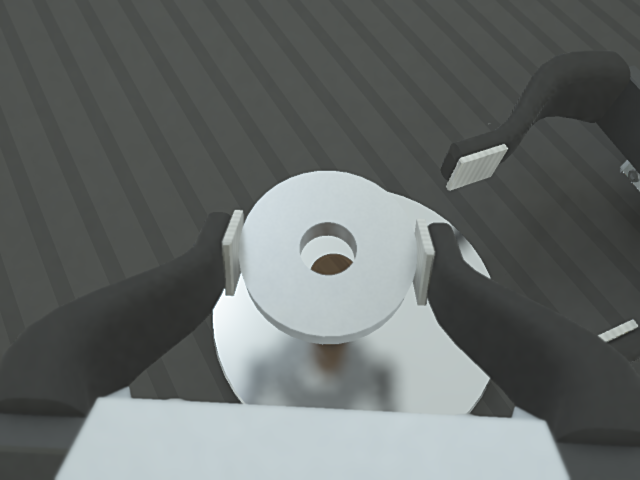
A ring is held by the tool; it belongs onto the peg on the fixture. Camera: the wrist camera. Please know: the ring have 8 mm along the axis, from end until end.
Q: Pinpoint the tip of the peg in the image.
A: [334, 271]
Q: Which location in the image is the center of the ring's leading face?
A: [327, 260]
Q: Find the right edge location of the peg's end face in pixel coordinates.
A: [351, 273]
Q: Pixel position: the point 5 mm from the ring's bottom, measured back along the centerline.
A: [327, 253]
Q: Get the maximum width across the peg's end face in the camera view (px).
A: 35
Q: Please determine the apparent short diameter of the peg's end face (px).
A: 31
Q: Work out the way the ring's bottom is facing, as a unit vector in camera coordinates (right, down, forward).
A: [-0.01, 0.40, 0.92]
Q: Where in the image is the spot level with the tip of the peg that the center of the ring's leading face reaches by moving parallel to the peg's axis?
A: [326, 271]
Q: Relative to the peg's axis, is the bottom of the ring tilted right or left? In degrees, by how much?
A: 0°
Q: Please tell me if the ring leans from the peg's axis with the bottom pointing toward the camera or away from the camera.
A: away
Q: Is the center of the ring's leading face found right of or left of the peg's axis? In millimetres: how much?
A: 2 mm left
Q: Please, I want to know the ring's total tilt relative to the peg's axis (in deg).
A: 6
